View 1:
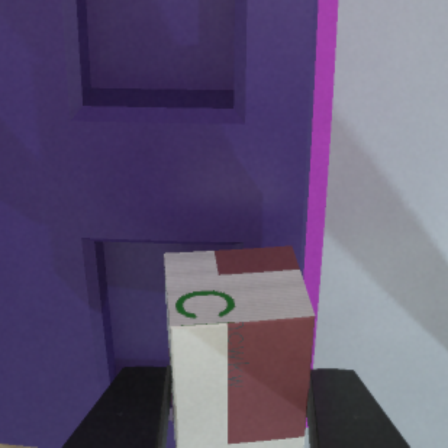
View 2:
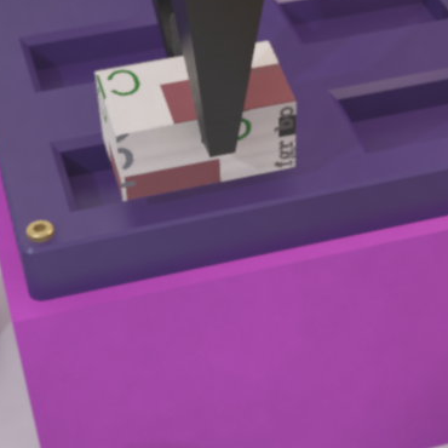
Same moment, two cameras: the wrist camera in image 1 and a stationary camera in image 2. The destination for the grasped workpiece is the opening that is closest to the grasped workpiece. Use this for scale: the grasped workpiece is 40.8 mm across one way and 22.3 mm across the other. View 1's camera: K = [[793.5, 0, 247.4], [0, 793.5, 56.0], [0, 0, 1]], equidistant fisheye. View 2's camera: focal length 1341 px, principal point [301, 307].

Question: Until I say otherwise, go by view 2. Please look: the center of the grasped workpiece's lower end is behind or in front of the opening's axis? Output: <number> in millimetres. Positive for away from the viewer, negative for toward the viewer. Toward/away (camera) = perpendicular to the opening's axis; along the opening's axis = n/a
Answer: -10.9
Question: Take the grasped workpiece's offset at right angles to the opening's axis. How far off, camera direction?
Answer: 10.9 mm too close to the camera.
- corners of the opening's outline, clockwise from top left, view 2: [58, 145], [232, 112], [260, 169], [77, 205]
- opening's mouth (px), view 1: [166, 339]
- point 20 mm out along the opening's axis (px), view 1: [157, 410]
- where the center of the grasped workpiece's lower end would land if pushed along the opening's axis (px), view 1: [228, 311]
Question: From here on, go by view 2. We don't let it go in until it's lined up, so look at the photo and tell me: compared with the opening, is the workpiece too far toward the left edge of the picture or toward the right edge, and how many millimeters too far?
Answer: Toward the right edge, 9.7 mm
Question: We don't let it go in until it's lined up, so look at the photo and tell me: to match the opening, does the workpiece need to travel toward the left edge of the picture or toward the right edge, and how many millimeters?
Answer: Toward the left edge, 9.7 mm
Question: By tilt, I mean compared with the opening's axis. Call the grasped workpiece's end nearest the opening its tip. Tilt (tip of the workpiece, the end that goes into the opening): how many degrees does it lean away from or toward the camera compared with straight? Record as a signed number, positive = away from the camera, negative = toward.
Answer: 8°
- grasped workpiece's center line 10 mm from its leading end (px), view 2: [196, 120]
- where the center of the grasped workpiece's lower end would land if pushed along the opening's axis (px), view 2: [200, 179]
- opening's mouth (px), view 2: [158, 157]
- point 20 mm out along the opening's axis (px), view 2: [150, 87]
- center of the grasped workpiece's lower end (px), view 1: [228, 337]
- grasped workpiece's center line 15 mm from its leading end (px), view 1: [238, 392]
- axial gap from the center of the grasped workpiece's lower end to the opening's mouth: 7.7 mm
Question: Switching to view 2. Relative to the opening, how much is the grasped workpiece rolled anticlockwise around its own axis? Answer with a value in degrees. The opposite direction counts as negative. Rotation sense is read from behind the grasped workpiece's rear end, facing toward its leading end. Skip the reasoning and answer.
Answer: 0
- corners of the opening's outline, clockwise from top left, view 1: [92, 247], [232, 250], [231, 416], [111, 411]
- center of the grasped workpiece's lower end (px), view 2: [198, 153]
